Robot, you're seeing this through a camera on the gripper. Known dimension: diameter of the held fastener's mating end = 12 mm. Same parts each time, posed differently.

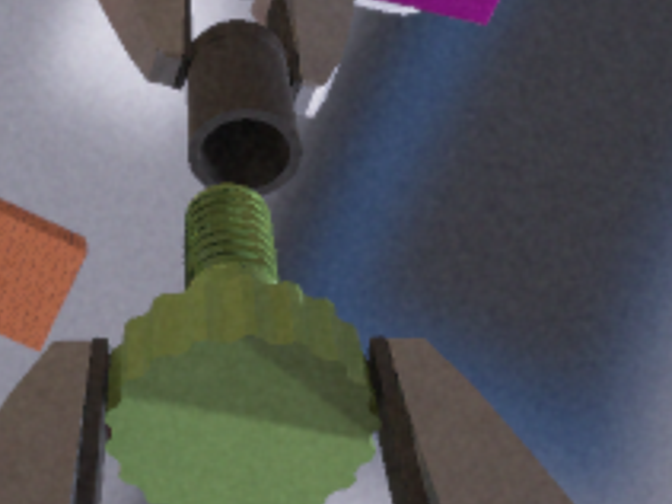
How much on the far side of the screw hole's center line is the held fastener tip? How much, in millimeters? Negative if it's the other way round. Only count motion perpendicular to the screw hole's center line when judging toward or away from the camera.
0.9
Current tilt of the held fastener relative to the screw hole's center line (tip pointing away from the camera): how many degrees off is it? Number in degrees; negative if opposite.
2.8

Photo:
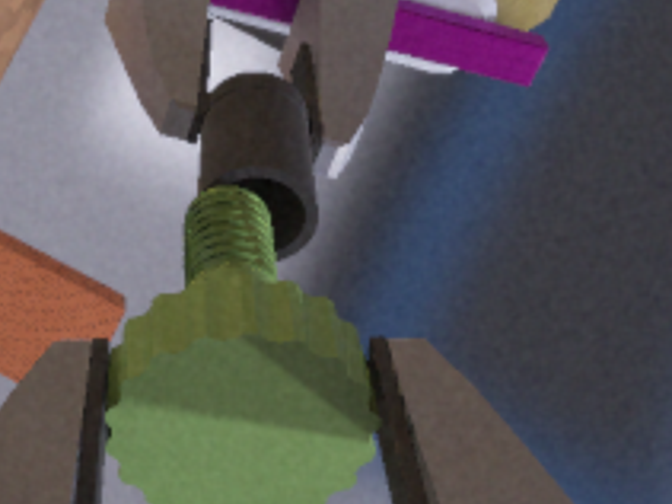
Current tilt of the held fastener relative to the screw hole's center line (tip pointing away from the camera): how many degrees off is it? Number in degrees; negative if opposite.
0.3

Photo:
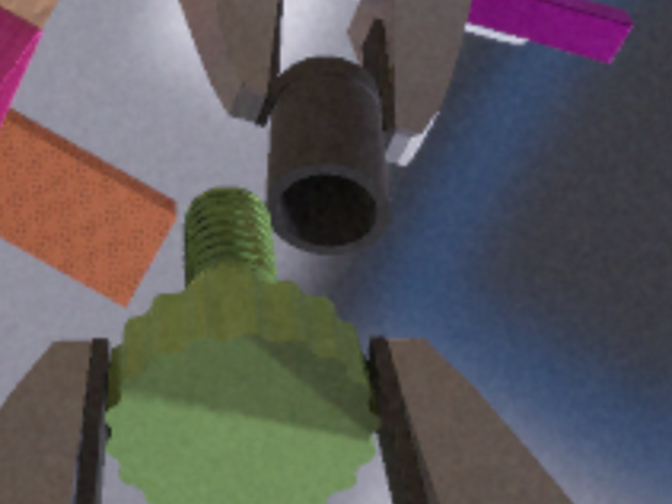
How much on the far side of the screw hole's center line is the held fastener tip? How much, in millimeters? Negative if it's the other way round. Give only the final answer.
1.8
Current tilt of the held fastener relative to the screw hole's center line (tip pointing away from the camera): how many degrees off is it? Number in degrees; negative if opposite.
5.7

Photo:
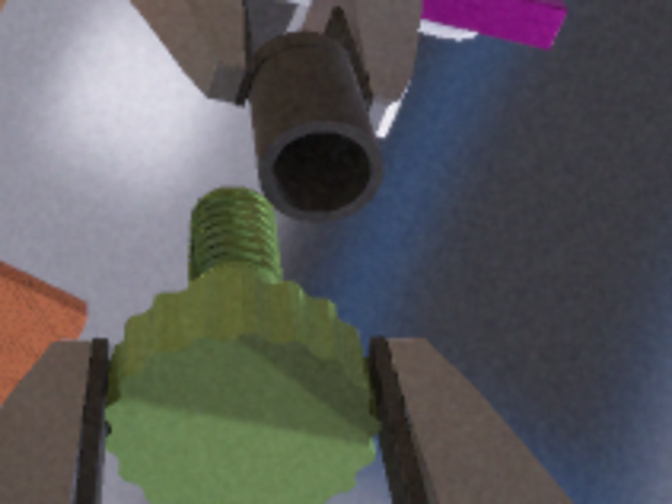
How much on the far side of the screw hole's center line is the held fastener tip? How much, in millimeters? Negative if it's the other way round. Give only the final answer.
5.4
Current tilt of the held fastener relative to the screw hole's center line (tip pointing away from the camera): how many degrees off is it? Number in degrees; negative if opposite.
0.3

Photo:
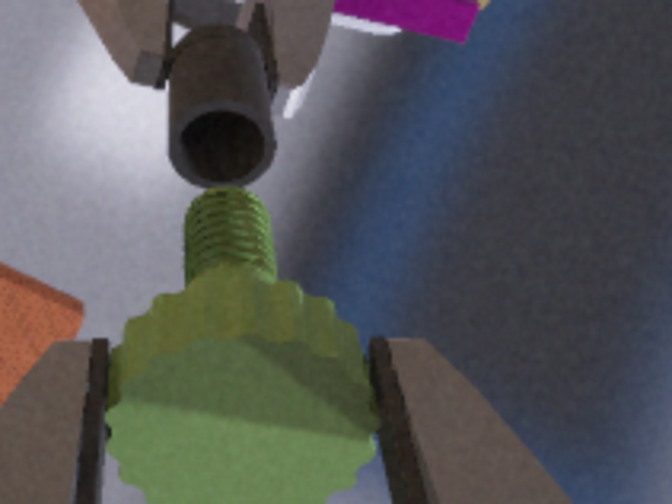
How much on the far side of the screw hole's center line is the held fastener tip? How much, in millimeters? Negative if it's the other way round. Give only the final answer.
0.0
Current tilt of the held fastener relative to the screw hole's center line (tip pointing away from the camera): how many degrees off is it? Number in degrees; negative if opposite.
0.0

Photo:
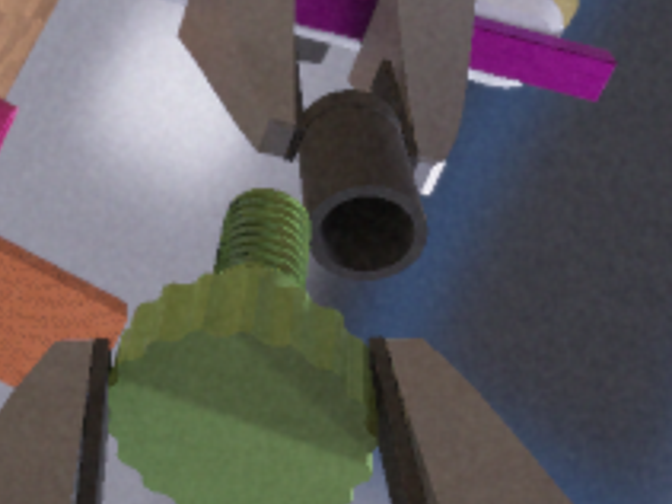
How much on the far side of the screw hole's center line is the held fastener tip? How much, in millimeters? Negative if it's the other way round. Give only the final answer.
-5.7
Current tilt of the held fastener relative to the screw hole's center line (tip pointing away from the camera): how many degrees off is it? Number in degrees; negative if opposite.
1.1

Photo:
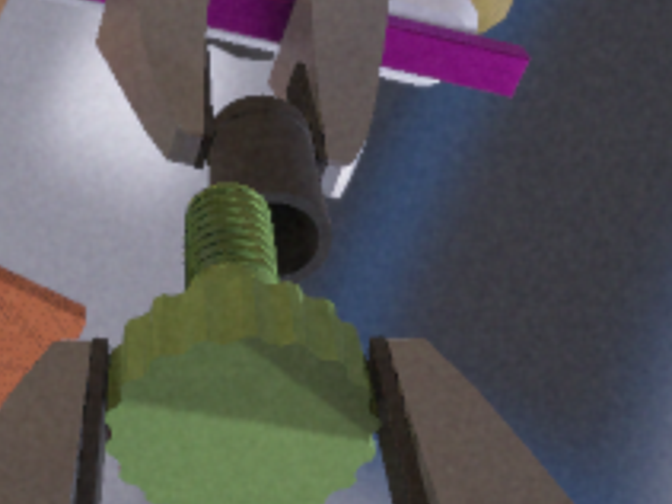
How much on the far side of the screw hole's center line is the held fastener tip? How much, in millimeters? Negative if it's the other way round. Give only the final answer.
-5.5
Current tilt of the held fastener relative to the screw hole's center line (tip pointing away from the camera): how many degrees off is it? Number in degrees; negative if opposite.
-1.2

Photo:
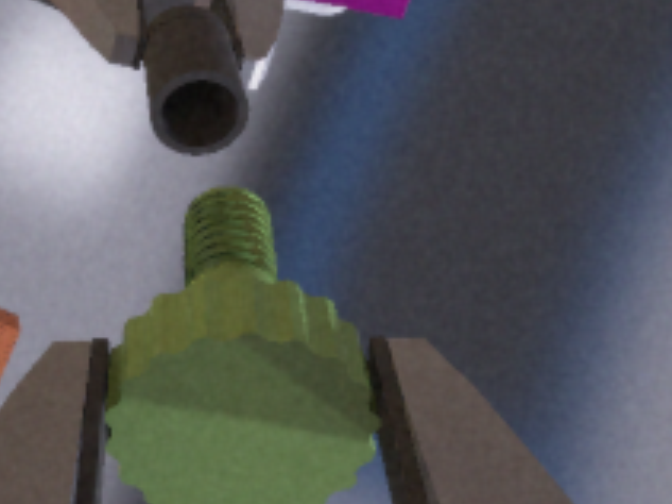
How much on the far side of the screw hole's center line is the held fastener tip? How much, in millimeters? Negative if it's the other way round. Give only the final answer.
-2.9
